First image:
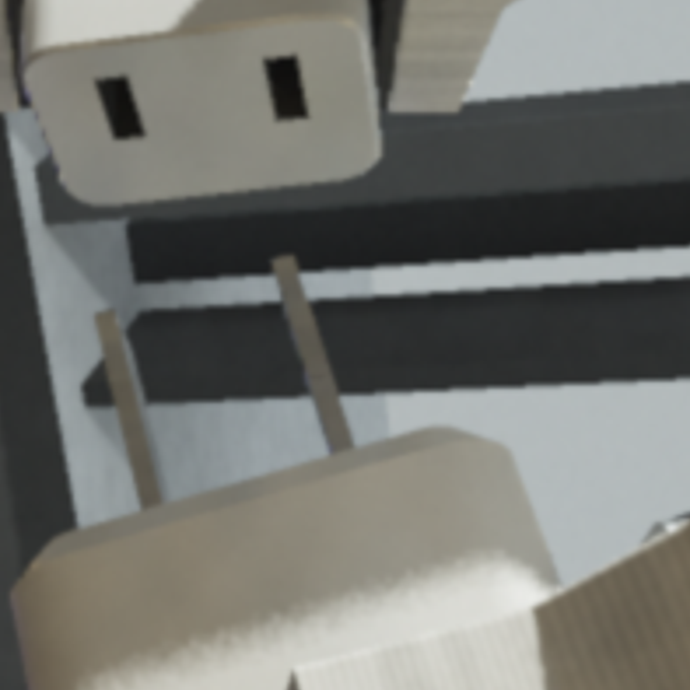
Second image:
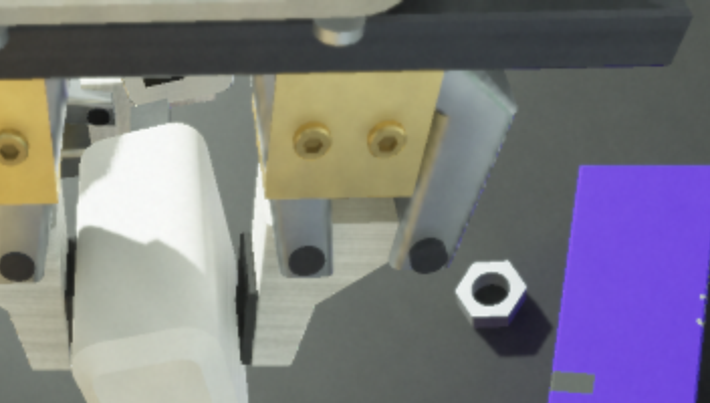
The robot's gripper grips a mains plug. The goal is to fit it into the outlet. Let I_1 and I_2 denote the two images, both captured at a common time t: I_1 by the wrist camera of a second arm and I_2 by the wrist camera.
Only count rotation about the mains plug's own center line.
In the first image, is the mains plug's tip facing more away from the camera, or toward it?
Away
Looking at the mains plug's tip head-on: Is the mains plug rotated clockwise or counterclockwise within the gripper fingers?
Clockwise
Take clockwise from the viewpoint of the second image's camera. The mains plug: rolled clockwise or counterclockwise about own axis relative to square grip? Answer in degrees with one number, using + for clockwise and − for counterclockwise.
-14
